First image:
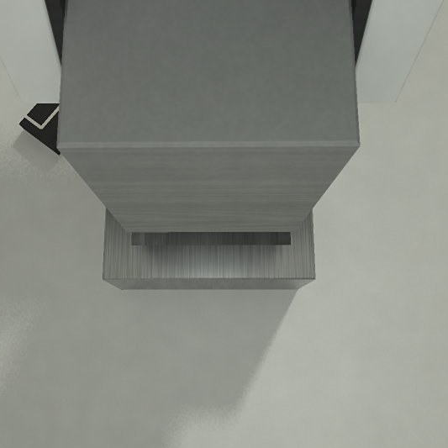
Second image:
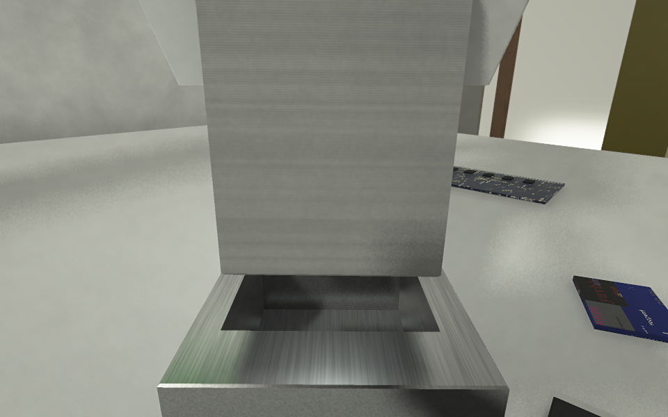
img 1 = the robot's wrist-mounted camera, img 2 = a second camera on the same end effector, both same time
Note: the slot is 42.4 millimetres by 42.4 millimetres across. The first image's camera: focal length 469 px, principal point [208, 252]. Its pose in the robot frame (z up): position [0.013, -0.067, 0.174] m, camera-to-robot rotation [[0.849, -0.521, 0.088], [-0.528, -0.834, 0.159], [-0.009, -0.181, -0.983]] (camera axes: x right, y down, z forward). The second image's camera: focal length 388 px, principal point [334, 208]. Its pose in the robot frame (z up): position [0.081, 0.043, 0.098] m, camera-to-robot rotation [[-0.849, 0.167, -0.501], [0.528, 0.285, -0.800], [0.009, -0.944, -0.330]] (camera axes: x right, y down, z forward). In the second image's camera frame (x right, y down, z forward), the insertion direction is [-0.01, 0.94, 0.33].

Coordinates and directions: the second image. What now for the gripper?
It's lined up and straight, so guide it straight in.
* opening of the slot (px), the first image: [210, 169]
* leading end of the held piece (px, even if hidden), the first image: [210, 153]
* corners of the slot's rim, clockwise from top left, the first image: [135, 98], [285, 97], [290, 244], [131, 245]
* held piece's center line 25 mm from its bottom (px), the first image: [209, 104]
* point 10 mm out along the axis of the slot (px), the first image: [210, 155]
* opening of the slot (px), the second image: [331, 276]
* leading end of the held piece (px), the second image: [331, 234]
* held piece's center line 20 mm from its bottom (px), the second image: [332, 149]
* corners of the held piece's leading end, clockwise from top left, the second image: [262, 206], [401, 207], [436, 276], [225, 274]
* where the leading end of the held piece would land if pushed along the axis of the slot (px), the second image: [331, 276]
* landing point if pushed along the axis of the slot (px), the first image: [210, 169]

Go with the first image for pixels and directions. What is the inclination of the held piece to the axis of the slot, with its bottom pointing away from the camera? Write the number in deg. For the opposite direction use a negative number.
0

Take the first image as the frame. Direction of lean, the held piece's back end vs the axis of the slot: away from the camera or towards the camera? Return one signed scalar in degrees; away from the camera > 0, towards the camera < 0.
0
